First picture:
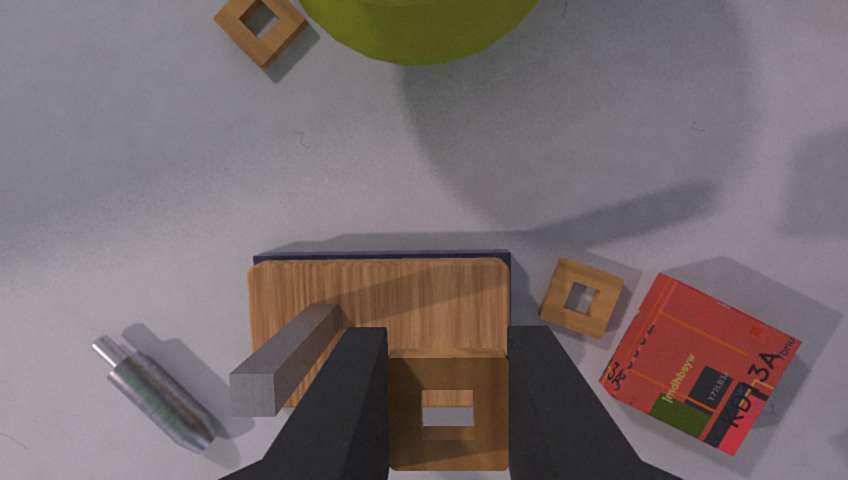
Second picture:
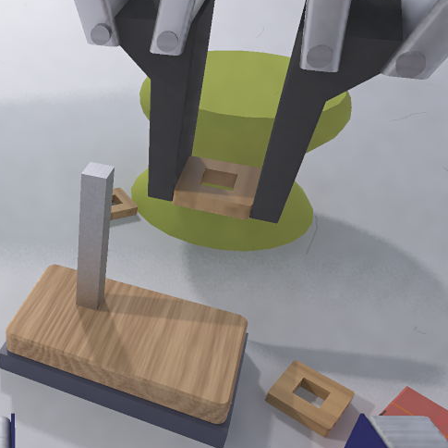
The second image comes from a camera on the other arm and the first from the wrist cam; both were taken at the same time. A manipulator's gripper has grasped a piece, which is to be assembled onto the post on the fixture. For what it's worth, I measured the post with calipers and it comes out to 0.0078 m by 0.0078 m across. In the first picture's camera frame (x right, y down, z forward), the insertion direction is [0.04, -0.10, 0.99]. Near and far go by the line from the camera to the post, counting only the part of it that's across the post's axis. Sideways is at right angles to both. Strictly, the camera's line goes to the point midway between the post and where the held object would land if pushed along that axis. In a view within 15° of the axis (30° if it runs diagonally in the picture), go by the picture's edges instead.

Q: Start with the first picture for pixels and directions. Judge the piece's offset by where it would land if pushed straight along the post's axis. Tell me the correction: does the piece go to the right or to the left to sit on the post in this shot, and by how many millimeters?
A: To the left, 31.1 millimeters
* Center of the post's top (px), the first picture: (252, 395)
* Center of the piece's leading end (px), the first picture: (447, 402)
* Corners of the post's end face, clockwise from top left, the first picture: (229, 373), (273, 373), (275, 416), (231, 416)
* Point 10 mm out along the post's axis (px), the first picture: (227, 422)
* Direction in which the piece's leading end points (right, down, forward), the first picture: [0.04, -0.14, 0.99]
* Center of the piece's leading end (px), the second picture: (215, 193)
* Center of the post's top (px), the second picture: (98, 170)
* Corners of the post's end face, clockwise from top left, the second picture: (90, 161), (114, 166), (106, 178), (81, 173)
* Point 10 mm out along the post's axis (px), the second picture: (100, 139)
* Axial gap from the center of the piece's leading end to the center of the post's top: 0.5 mm
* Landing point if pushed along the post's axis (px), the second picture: (215, 195)
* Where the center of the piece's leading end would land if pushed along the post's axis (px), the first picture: (447, 400)
